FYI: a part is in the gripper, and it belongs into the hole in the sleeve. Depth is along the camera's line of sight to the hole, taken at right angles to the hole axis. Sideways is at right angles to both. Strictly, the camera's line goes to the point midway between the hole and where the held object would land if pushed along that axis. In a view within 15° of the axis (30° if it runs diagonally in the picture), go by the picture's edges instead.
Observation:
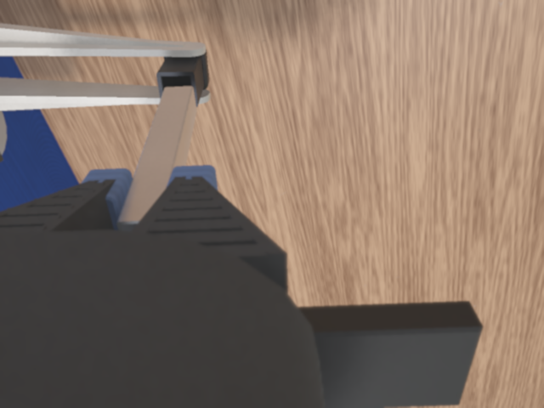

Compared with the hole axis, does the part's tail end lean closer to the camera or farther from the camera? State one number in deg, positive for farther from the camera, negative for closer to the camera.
3
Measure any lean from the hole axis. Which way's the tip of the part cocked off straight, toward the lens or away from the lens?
Toward
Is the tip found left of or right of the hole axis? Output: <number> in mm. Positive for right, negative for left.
2
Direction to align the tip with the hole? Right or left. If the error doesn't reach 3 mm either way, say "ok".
ok
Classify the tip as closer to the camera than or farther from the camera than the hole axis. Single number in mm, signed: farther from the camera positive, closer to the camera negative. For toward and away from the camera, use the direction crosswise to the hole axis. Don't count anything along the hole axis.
-2
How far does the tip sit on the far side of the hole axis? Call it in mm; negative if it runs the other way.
-2
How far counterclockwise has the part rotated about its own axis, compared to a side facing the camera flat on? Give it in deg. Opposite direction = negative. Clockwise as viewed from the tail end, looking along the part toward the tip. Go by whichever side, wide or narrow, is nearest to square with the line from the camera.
23
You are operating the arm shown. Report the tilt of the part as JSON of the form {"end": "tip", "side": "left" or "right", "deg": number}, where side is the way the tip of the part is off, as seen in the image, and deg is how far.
{"end": "tip", "side": "left", "deg": 3}
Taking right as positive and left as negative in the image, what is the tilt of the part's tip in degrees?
-3°
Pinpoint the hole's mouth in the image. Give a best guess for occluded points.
[177, 90]
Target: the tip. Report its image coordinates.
[180, 100]
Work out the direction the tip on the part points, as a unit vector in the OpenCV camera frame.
[-0.04, -0.63, 0.78]
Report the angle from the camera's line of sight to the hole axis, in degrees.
24°
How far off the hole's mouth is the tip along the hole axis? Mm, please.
12 mm
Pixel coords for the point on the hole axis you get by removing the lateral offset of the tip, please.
[172, 102]
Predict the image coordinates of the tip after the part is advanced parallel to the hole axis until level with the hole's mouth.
[185, 87]
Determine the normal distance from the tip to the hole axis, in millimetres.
3 mm
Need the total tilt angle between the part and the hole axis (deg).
4°
